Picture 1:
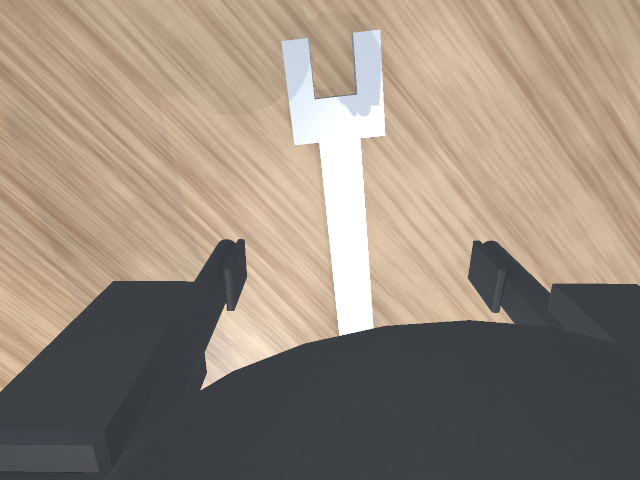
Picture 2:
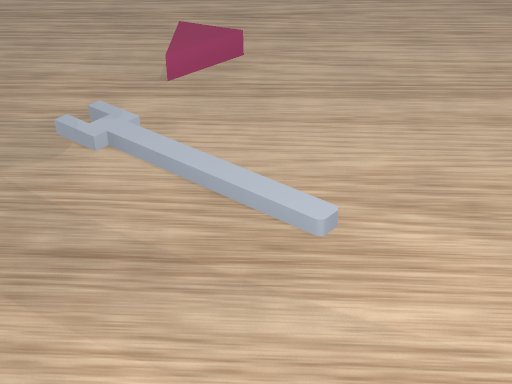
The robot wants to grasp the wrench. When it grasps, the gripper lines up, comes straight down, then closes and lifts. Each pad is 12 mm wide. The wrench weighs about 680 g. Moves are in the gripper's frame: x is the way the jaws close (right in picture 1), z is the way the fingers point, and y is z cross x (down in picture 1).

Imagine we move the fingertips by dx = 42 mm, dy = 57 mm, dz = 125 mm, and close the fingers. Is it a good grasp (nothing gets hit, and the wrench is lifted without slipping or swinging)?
No

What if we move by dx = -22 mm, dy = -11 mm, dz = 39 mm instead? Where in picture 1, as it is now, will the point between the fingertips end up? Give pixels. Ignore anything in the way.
(288, 186)

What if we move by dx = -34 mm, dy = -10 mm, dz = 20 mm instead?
(245, 204)

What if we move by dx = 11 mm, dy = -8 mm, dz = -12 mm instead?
(408, 250)

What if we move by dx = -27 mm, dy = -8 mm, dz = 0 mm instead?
(261, 233)

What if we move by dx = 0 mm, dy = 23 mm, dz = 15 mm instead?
(352, 304)

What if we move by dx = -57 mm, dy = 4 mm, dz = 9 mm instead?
(168, 257)

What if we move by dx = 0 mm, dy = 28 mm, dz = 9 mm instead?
(352, 325)

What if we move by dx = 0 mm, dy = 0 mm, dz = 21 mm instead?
(352, 232)
